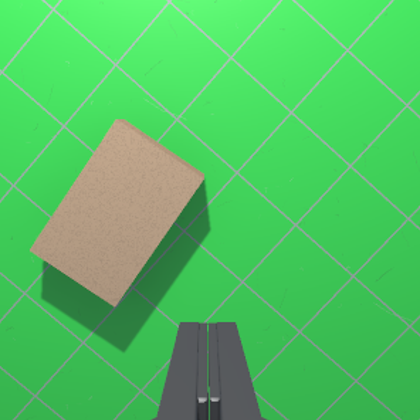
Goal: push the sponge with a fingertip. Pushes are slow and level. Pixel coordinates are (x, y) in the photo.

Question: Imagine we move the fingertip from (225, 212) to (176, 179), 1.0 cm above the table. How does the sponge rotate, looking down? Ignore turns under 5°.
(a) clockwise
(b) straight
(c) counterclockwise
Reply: c
